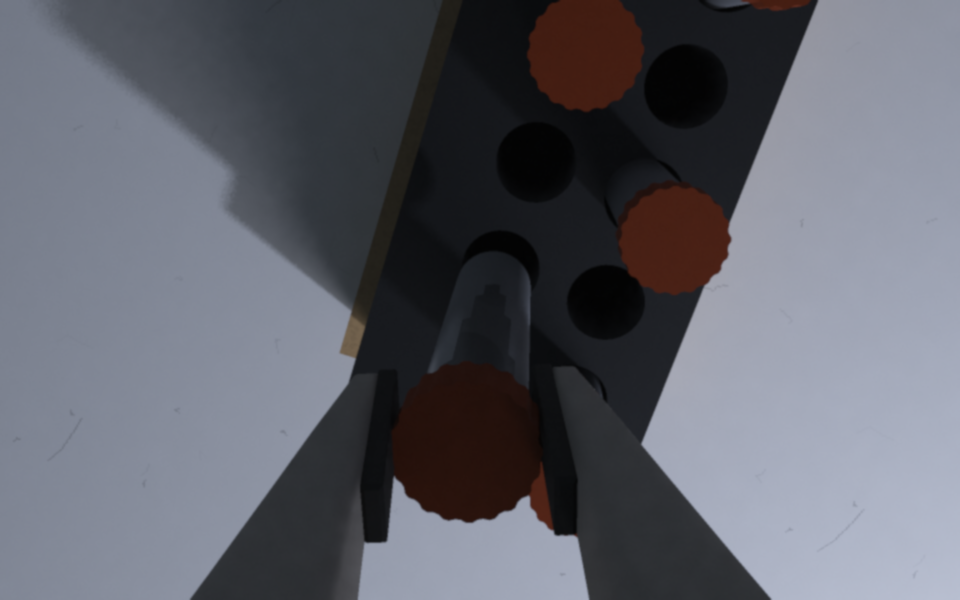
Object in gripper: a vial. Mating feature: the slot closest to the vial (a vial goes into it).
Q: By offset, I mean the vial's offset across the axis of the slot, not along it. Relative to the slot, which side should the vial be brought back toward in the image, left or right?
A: Right
